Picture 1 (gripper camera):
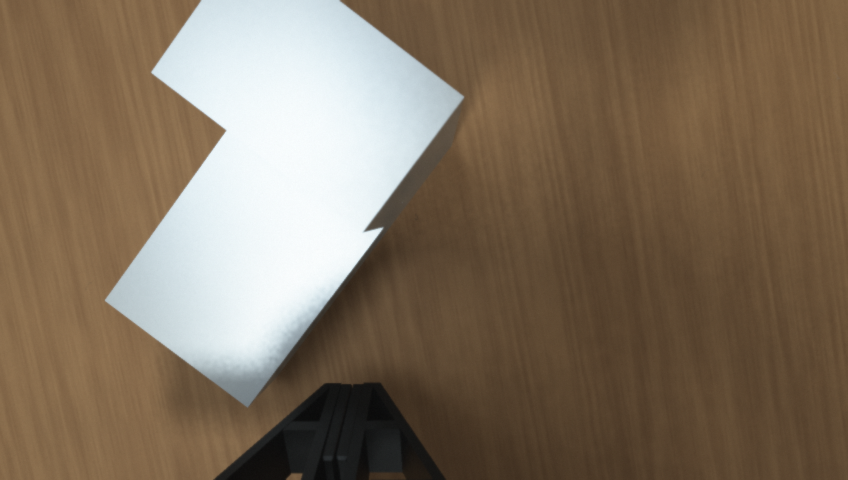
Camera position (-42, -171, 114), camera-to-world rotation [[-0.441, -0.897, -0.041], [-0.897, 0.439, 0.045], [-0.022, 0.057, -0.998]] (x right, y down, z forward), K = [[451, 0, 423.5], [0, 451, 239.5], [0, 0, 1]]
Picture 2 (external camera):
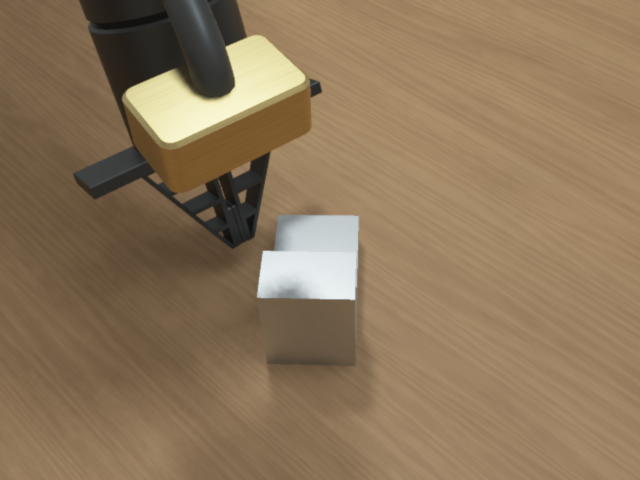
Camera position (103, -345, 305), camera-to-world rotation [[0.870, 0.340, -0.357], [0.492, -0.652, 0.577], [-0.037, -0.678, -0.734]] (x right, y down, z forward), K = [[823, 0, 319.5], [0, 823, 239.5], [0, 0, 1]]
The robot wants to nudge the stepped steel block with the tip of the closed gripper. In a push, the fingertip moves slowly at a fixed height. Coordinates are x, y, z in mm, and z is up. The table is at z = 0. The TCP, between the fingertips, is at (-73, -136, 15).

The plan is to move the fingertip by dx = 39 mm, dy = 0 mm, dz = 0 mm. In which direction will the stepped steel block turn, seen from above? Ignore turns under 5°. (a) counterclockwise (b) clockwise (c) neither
b
